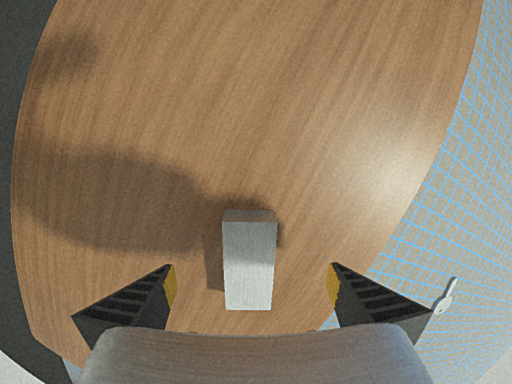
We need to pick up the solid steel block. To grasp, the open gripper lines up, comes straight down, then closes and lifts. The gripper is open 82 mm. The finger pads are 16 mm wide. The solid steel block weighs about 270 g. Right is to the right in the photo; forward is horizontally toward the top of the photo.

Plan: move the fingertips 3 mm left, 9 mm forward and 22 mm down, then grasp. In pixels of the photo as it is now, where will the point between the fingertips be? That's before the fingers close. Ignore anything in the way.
(246, 243)

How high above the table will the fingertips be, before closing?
10 mm

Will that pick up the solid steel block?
Yes.
